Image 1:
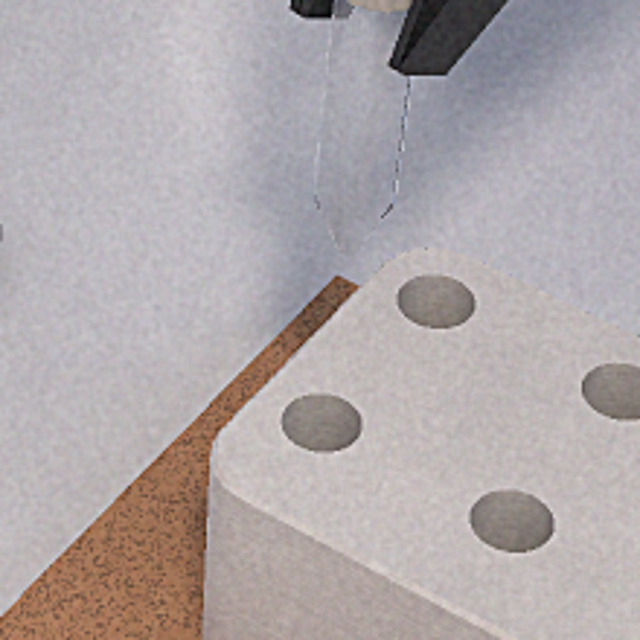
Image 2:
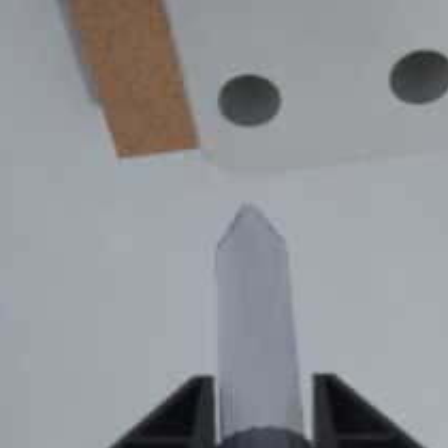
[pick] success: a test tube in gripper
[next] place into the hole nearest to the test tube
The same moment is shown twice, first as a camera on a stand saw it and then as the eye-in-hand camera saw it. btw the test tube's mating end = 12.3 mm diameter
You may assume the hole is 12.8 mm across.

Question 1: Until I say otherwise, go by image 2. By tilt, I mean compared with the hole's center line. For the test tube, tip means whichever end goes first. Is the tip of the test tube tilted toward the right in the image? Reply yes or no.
no
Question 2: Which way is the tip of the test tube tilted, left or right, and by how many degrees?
Left, 2 degrees
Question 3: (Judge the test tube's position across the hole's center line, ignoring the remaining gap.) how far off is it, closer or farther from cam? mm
closer, 2.9 mm
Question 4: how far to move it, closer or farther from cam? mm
farther, 2.9 mm
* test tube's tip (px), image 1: (347, 247)
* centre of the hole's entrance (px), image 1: (321, 422)
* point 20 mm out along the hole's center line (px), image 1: (328, 332)
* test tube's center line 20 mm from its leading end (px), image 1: (359, 150)
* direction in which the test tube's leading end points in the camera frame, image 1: [0.00, 0.74, 0.67]
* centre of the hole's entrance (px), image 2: (249, 101)
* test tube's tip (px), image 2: (249, 210)
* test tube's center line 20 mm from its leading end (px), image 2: (253, 292)
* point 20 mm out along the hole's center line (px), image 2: (249, 165)
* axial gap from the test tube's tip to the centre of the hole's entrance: 35.7 mm
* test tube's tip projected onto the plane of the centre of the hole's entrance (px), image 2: (248, 89)
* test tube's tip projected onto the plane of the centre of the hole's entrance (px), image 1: (333, 412)
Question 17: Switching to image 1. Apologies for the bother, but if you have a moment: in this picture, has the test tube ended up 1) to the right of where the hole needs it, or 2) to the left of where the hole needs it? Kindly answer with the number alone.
1
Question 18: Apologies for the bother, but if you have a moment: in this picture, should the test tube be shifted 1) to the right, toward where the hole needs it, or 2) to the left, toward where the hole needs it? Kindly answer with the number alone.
2
